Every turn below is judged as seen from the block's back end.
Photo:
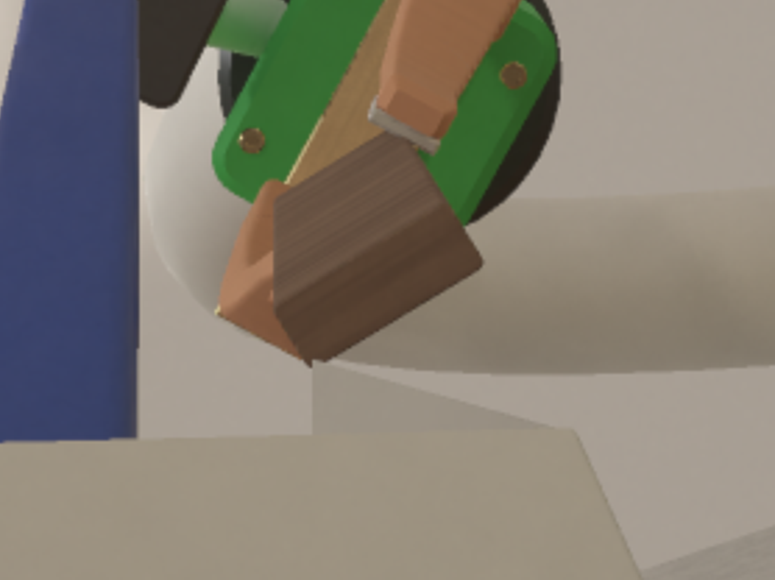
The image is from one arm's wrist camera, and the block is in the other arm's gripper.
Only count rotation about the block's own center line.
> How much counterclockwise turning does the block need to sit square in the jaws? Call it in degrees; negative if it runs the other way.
-30
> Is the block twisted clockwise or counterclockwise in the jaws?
counterclockwise
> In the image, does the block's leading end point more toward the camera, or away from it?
toward
